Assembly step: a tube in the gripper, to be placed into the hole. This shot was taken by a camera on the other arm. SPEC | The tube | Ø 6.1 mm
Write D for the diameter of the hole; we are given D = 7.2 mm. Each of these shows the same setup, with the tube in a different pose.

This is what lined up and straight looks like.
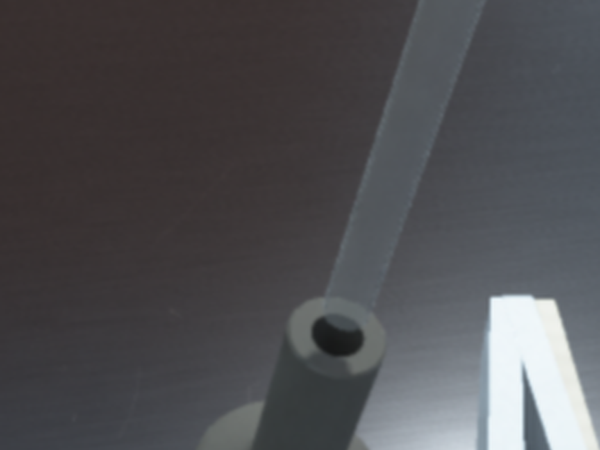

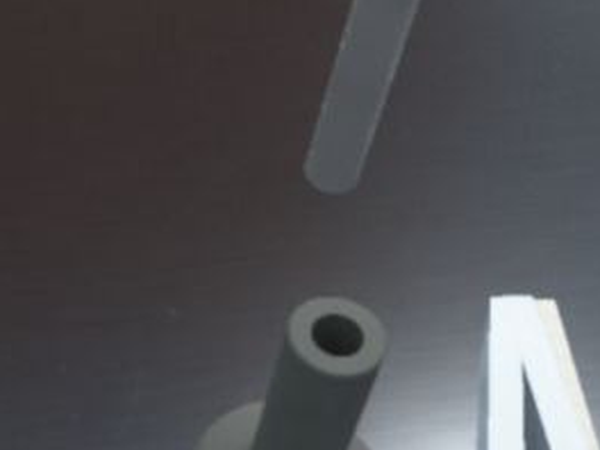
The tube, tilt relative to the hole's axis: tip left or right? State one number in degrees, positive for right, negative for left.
-1
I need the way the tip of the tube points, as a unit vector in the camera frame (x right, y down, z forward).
[-0.15, 0.61, 0.78]

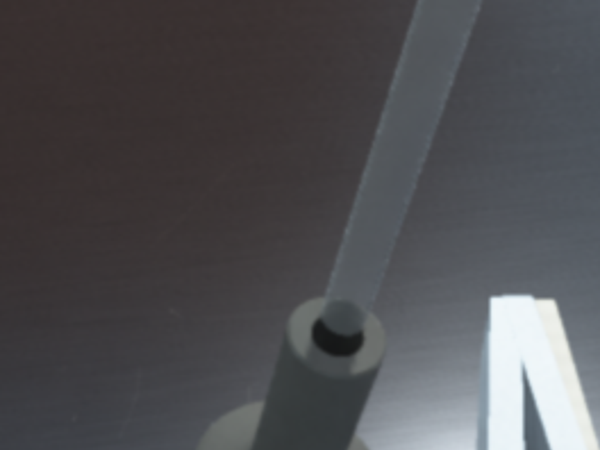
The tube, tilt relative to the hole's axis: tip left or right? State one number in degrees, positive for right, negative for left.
0
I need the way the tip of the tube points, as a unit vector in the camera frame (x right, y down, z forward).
[-0.13, 0.62, 0.77]

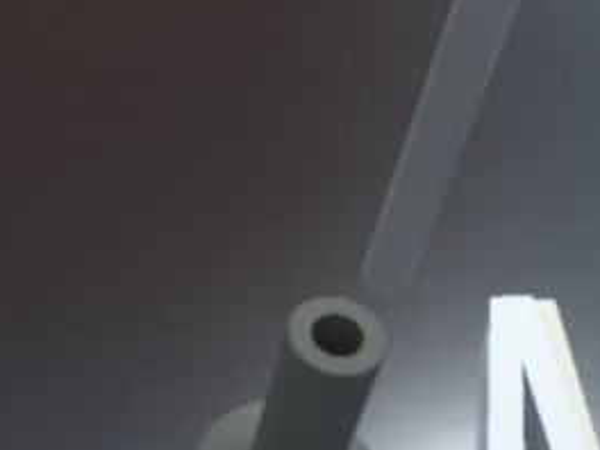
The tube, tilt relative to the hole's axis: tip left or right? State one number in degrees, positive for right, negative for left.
0
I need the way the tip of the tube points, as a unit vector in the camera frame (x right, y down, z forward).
[-0.14, 0.62, 0.77]

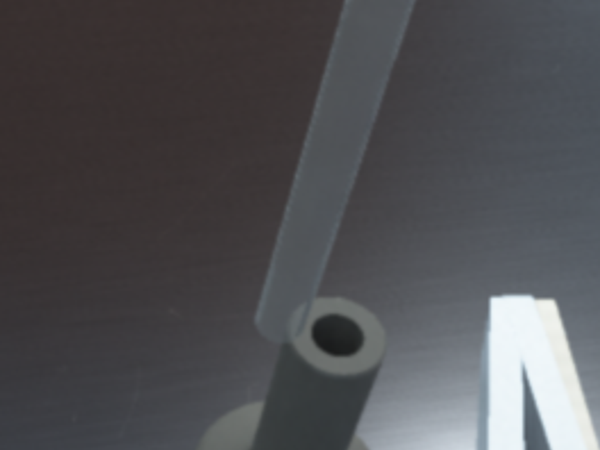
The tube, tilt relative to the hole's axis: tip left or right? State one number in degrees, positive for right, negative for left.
-1
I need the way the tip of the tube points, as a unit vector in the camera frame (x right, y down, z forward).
[-0.13, 0.57, 0.81]
